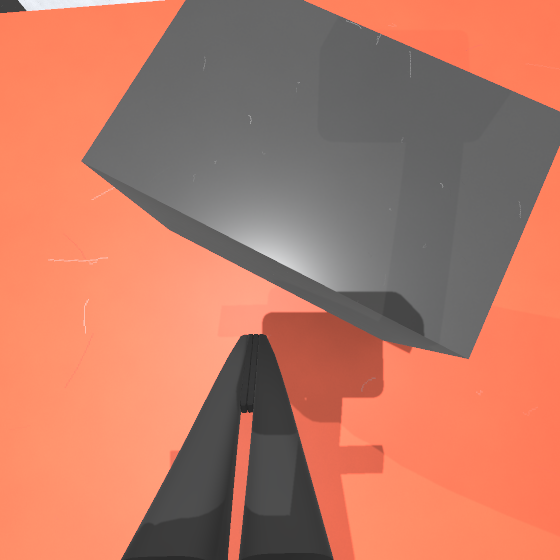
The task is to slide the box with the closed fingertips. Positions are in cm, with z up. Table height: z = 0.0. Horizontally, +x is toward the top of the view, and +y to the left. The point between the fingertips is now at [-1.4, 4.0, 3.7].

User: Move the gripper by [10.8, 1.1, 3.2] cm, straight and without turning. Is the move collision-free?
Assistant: No.

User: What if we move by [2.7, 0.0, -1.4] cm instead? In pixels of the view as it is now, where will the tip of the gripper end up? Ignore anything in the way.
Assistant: [257, 280]

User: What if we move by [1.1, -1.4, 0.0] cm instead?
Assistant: [285, 311]
